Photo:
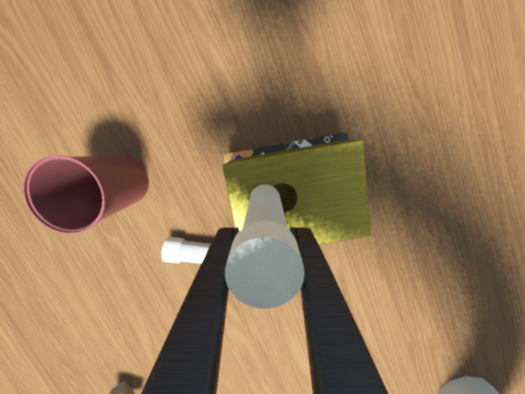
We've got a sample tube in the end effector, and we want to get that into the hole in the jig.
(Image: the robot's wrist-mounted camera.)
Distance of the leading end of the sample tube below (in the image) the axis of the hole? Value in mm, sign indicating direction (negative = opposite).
0.2
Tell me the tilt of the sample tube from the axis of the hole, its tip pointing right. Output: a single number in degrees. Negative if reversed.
0
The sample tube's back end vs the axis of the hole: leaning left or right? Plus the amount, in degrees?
0 degrees
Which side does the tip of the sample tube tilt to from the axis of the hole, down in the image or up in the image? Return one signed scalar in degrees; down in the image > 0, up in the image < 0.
-1
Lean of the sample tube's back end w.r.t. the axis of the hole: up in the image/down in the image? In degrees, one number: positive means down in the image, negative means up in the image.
1
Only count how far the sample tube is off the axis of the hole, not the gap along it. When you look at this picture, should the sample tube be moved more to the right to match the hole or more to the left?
right
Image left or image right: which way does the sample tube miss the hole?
Image left
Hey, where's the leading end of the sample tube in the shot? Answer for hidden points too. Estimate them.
x=265, y=198
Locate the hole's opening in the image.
x=282, y=198
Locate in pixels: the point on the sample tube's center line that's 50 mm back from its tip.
x=264, y=224
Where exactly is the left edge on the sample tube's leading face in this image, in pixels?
x=251, y=198
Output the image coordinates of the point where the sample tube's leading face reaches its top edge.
x=265, y=185
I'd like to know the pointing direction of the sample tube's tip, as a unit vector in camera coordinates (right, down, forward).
[0.00, -0.24, 0.97]
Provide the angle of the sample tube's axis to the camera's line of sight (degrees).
14 degrees
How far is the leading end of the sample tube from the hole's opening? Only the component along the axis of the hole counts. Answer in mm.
Can't tell exactly when looking along the axis: roughly 0 to 3 mm. A look from the side would help.
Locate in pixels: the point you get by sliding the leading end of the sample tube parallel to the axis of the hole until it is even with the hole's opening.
x=265, y=198
